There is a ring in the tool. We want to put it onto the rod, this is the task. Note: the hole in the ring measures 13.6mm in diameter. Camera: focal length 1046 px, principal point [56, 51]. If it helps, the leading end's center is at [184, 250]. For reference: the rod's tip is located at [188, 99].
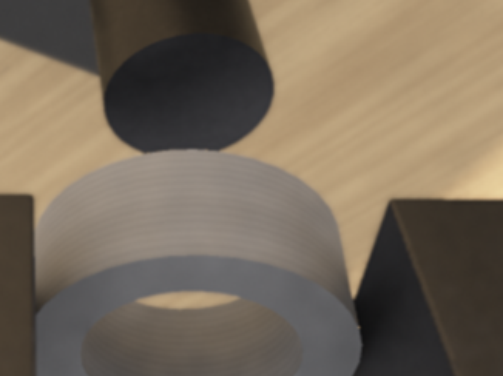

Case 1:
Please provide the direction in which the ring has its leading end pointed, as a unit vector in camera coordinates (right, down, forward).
[0.04, -0.67, 0.74]
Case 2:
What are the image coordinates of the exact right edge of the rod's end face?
[274, 82]
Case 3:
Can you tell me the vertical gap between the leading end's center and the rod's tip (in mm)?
11.1 mm
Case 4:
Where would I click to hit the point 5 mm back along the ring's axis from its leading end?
[188, 313]
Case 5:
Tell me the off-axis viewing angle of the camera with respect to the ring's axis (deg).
53°
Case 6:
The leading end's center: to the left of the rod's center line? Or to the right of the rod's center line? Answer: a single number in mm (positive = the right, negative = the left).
-2.4
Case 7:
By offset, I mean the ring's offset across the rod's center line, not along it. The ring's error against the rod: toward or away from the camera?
Away
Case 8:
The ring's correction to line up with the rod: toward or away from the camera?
Toward
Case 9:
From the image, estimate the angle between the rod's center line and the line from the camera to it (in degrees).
45°
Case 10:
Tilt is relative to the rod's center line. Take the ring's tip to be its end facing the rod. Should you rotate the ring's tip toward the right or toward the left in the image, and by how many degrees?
Toward the left, 6°
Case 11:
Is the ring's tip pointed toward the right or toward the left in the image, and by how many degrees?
Toward the right, 6°
